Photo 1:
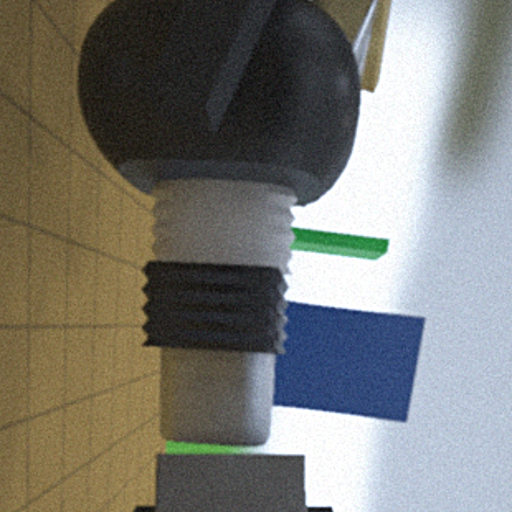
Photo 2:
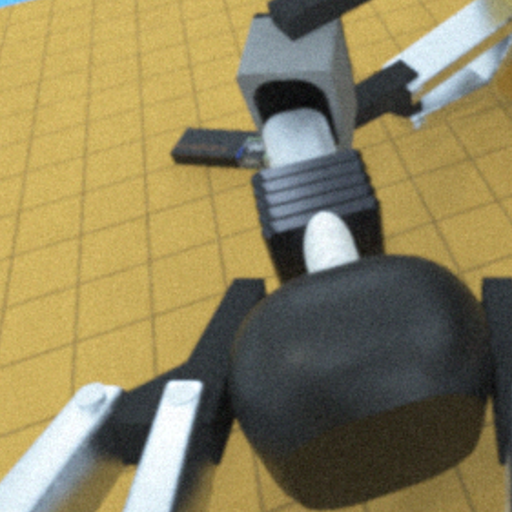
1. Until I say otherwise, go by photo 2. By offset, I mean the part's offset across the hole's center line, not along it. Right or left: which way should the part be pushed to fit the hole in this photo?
It should be pushed to the left.

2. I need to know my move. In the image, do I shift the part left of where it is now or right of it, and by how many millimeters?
Left of it, 1.6 mm

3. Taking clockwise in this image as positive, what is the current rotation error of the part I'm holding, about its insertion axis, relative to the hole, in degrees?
+4°

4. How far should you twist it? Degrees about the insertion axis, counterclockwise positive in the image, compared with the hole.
+4

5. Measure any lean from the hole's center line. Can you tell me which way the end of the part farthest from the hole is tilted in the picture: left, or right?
Right

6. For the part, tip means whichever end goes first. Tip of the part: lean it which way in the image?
Right

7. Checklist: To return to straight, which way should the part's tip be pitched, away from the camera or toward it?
The tip should be pitched 10° toward the camera.

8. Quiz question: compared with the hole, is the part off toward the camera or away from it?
Away from it

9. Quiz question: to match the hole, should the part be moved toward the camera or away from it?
Toward it
